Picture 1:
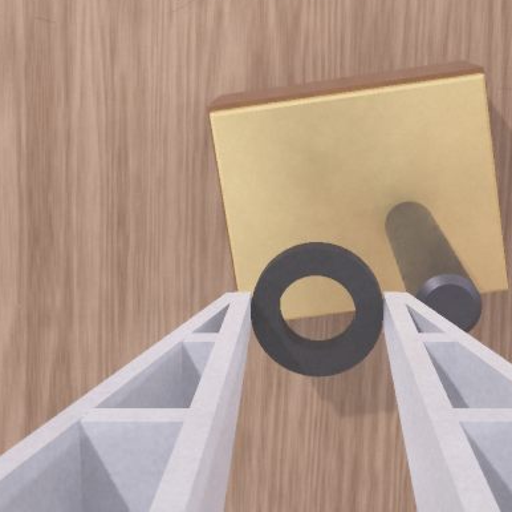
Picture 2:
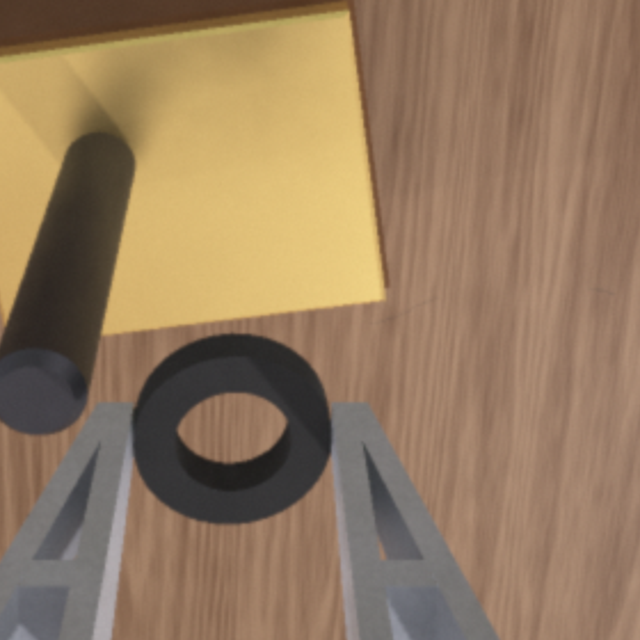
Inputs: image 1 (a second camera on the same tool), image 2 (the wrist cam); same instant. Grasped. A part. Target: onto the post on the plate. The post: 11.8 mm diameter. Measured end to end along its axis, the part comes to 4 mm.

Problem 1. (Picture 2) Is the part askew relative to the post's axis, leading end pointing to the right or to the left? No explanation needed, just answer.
left

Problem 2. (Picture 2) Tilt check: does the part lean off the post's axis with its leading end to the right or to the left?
left

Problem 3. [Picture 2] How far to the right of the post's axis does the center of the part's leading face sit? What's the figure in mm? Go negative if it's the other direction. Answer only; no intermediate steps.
22.4

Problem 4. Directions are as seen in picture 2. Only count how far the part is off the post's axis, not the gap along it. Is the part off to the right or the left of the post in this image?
The right

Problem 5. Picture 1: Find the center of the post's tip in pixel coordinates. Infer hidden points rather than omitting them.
(449, 309)

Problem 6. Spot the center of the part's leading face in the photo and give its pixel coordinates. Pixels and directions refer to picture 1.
(317, 304)

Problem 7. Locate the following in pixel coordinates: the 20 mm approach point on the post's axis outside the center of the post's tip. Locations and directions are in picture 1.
(472, 359)

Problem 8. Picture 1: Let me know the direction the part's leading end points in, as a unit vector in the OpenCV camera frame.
[0.06, -0.14, 0.99]

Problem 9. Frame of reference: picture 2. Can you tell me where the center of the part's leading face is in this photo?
(231, 415)

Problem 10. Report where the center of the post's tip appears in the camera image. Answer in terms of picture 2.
(34, 400)

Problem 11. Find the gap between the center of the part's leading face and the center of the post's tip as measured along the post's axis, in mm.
0.8 mm

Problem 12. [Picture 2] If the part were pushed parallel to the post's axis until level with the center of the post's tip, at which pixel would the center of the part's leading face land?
(231, 410)

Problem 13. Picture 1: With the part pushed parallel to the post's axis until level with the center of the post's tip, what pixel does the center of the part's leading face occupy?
(317, 302)
